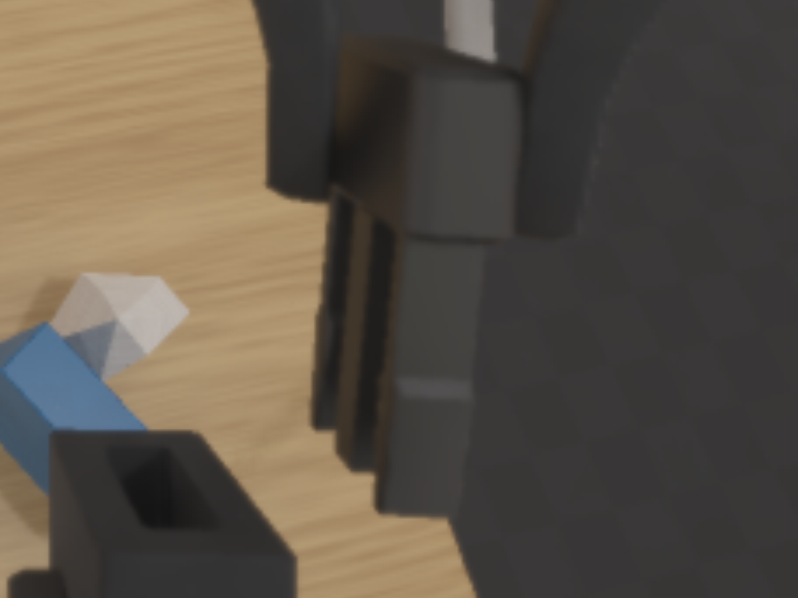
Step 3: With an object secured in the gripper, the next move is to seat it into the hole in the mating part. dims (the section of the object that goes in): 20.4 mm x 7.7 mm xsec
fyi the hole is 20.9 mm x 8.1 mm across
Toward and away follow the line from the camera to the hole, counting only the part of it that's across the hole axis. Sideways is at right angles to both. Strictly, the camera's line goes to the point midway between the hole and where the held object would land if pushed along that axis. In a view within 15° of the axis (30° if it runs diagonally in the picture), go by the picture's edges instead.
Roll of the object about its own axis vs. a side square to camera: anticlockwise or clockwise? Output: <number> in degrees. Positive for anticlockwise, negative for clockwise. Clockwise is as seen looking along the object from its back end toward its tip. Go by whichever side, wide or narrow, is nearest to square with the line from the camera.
25.9
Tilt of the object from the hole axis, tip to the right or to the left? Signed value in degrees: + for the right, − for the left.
-4.2
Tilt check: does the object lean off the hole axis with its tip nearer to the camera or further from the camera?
further
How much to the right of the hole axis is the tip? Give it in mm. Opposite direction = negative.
22
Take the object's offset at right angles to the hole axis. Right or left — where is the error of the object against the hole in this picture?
Right
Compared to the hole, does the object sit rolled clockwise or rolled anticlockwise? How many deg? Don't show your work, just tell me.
0.8° clockwise
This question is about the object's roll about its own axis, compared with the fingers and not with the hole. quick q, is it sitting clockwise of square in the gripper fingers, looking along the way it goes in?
no
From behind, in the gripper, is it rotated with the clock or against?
against
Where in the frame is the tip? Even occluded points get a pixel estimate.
(377, 467)
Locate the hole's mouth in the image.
(157, 484)
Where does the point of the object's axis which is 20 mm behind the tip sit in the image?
(394, 284)
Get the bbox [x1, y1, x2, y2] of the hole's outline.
[99, 445, 227, 531]
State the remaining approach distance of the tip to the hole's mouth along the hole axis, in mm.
2 mm
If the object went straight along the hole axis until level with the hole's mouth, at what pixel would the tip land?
(377, 490)
